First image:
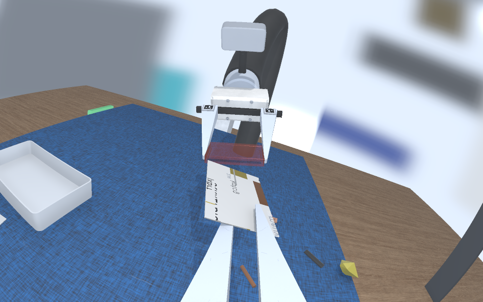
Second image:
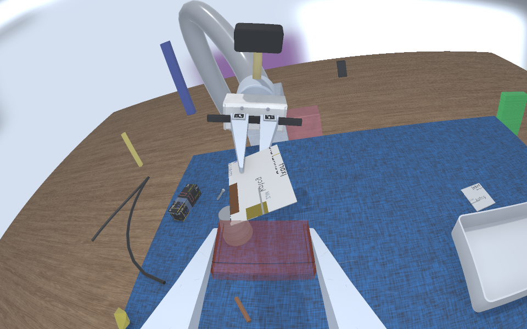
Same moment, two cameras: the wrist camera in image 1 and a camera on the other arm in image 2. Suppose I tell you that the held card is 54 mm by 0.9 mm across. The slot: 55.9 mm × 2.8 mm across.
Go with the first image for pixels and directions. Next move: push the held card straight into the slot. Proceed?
No. Tilt the held card's rear end 7 deg to the left, pivoting on its tip. Twist it 21 deg anticlockwise, as seen from its rear end. Shift the held card 2.9 mm nearer to the camera. Then guide it straight in.
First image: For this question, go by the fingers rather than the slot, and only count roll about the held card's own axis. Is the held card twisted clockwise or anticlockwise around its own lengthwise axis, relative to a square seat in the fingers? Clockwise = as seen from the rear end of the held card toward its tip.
clockwise
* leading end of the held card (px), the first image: [233, 169]
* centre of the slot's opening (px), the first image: [234, 161]
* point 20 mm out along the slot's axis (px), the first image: [233, 170]
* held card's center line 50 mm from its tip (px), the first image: [238, 198]
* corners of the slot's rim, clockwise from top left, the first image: [207, 158], [261, 161], [261, 164], [207, 160]
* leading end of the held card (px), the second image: [263, 214]
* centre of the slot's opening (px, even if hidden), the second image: [263, 224]
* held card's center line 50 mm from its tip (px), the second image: [256, 175]
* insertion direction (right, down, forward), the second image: [0.00, 0.56, -0.83]
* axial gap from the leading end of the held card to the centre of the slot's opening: 12.7 mm
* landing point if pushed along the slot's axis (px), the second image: [263, 227]
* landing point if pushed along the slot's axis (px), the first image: [234, 163]
